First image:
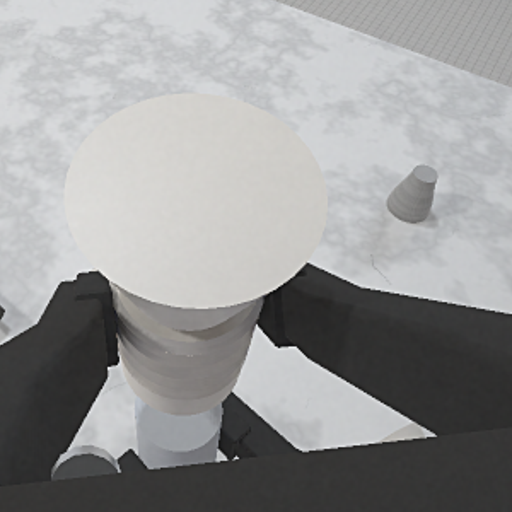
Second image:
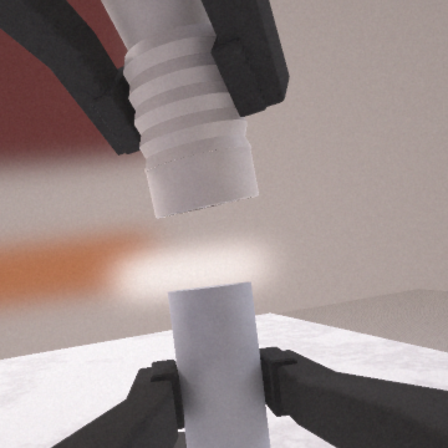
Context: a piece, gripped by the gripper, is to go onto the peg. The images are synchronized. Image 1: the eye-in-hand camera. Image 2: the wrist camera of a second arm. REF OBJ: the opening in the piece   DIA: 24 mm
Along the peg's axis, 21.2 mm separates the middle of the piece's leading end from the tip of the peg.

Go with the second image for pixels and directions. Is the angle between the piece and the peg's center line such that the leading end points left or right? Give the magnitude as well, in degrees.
4.5° right

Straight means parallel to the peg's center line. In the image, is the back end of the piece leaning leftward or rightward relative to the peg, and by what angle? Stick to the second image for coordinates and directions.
Leftward, 4.5°

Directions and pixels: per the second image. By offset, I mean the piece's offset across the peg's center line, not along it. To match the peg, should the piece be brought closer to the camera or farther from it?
Closer

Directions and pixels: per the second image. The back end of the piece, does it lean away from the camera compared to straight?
No

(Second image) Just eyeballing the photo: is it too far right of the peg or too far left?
It's too far right.

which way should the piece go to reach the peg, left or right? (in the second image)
left
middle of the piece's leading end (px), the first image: x=180, y=354
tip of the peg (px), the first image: x=178, y=407
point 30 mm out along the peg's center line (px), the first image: x=179, y=346
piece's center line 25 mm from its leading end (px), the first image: x=184, y=309
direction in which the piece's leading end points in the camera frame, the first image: [0.05, 0.58, 0.81]
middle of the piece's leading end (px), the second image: x=206, y=207
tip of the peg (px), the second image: x=208, y=286
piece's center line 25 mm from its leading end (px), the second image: x=187, y=111
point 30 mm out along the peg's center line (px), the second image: x=195, y=173
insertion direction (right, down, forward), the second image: [0.12, 0.99, 0.04]
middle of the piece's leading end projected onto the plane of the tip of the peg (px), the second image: x=216, y=285
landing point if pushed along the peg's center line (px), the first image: x=179, y=396

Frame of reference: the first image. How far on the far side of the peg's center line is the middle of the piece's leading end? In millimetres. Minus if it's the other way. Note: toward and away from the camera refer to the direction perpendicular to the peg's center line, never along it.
3

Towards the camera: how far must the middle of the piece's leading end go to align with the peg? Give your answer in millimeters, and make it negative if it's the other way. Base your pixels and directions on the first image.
3
